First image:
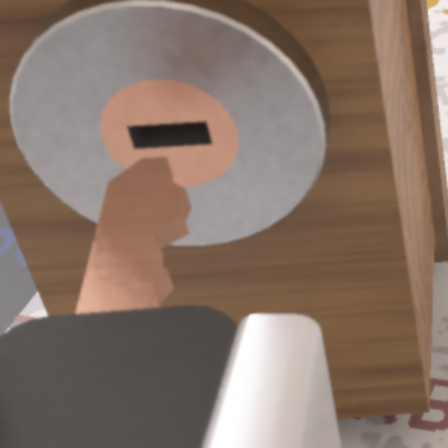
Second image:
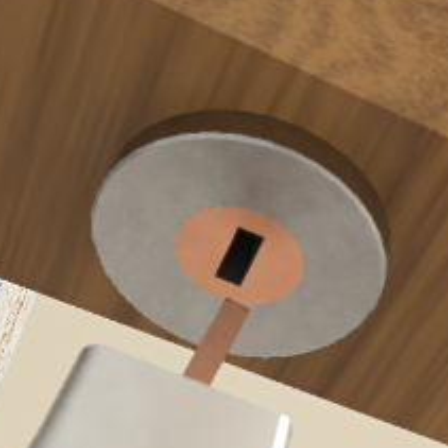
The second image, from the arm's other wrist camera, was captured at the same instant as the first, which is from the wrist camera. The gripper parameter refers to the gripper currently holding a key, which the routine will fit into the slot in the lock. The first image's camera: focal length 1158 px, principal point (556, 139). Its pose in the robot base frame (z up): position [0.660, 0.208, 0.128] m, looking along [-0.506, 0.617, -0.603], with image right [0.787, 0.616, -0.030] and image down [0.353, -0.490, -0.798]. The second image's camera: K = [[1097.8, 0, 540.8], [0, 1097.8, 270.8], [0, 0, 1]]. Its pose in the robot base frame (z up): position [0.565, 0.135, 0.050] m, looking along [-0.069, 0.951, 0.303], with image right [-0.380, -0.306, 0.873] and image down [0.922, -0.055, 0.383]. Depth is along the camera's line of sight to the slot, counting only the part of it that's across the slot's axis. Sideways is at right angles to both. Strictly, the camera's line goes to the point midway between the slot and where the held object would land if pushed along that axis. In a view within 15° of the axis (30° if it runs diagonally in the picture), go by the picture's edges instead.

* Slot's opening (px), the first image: (170, 135)
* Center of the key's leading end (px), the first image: (157, 167)
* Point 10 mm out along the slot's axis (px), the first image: (149, 197)
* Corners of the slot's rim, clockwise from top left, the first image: (126, 125), (206, 120), (213, 144), (134, 149)
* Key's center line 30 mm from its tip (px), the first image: (103, 434)
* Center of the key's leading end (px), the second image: (234, 309)
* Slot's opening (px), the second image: (239, 257)
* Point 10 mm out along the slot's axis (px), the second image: (216, 320)
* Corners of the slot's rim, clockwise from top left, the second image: (238, 226), (265, 237), (240, 286), (214, 276)
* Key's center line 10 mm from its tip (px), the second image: (197, 377)
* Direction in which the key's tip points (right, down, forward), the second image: [0.14, -0.63, 0.76]
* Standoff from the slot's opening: 7.1 mm
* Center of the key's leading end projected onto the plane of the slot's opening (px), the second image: (249, 265)
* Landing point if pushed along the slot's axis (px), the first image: (172, 124)
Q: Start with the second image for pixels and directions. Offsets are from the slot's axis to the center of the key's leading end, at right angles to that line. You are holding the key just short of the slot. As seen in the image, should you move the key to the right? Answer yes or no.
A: No
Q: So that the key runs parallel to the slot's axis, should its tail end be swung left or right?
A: Right
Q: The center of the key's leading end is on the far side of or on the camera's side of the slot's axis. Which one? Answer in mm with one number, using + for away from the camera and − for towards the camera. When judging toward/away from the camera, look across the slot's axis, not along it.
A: 0.7
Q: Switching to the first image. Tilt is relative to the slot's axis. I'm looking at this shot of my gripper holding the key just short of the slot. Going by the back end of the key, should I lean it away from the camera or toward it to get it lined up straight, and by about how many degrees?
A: Toward the camera, 5°
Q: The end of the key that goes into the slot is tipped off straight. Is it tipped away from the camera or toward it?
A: toward
